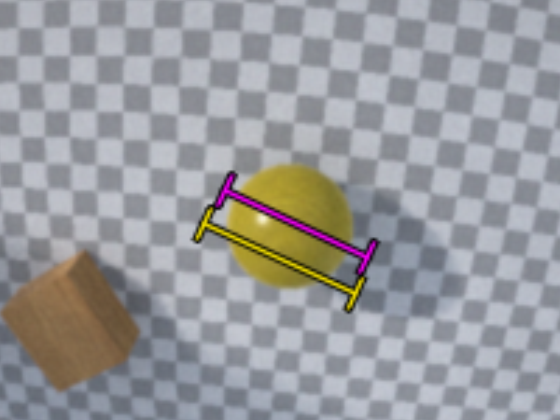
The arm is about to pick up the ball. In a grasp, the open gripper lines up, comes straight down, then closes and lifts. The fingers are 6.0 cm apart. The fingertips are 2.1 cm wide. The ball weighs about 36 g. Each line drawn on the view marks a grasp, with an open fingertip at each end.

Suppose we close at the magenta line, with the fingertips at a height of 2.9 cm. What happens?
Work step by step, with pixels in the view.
Open fingertips: [225, 190] and [367, 257]
Way in: clear.
The fingers overlap it by 2.0 cm from their tips.
Width at the pads: 4.7 cm
Once gripped, the pads press on it about 10° from head-on.
Weight: about 36 g
Center of mass: [290, 226], 0.4 cm horizontally from the middle of where it's gripped
The pads can hold that.
Answer: It's held firmly, and lifts cleanly.
